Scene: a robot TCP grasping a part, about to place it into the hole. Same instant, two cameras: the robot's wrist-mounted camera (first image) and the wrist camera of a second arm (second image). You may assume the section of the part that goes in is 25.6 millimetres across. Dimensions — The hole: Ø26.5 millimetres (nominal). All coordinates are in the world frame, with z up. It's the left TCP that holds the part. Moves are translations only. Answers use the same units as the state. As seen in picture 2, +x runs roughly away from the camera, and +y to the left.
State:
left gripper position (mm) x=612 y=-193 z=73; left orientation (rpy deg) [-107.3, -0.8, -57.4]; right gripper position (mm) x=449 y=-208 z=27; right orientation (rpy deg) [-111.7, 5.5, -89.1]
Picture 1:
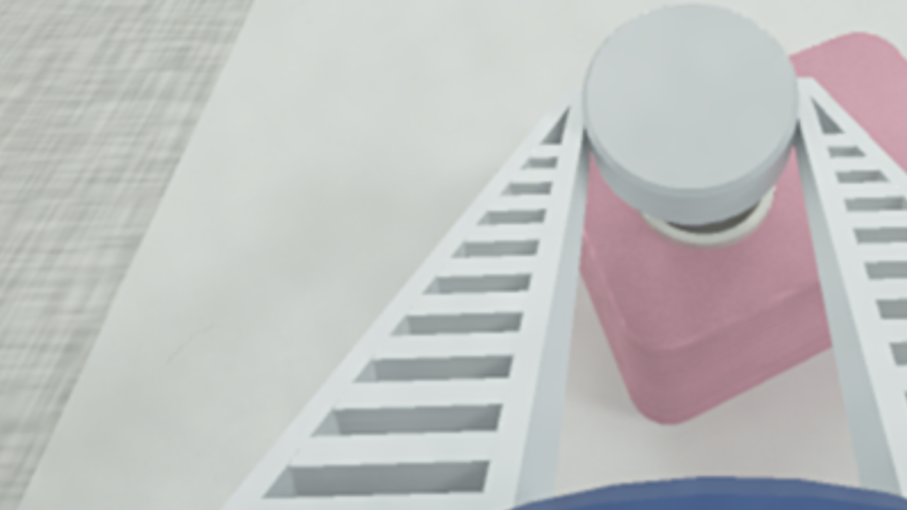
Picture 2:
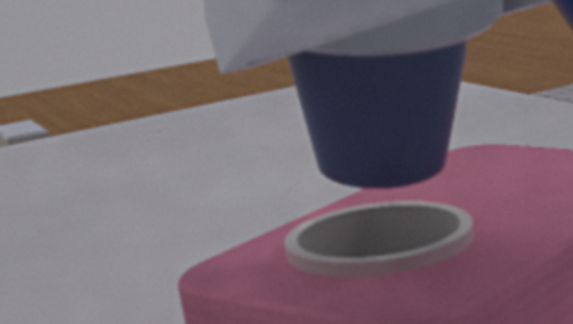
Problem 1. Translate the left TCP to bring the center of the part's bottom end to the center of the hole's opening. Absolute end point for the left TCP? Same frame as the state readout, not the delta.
x=621 y=-190 z=60
